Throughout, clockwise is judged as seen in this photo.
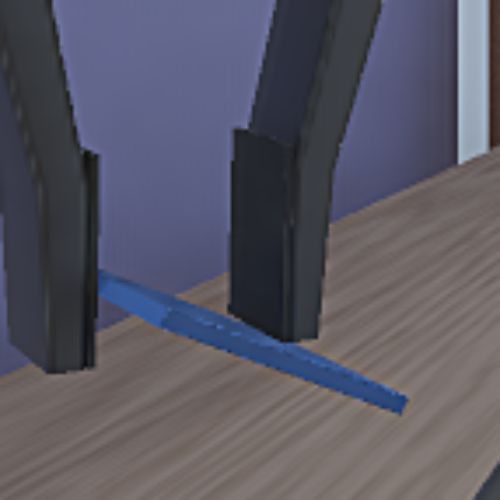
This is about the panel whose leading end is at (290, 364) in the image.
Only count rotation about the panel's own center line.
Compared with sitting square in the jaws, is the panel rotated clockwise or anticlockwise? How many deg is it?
clockwise, 27°
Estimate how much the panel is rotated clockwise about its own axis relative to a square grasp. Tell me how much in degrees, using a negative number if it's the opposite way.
27
